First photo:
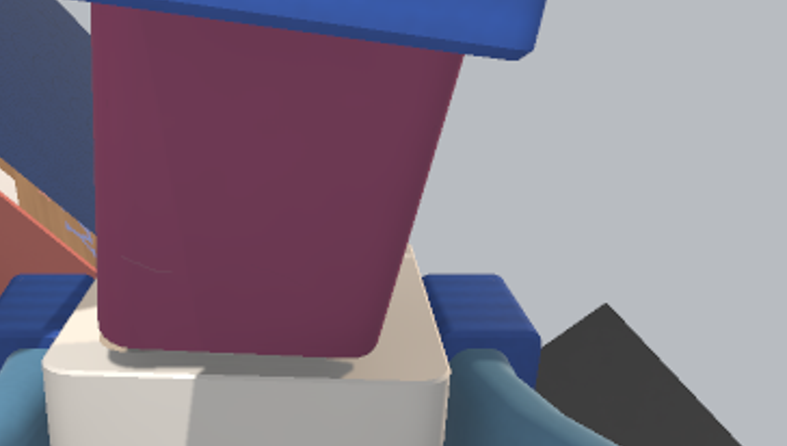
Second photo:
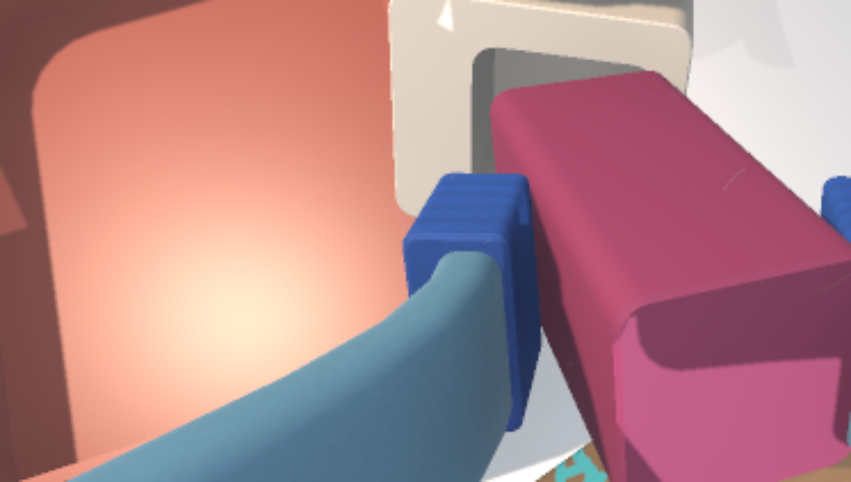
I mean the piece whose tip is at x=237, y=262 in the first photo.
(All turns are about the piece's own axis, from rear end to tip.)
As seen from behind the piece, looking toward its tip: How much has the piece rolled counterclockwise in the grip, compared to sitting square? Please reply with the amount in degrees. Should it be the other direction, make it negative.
1

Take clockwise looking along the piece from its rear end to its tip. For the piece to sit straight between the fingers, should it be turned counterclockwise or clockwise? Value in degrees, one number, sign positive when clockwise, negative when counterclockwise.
1

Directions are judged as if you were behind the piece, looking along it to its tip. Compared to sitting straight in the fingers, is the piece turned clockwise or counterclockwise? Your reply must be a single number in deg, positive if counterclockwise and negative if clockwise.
1

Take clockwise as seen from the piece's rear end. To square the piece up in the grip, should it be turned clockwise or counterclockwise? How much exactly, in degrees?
clockwise, 1°
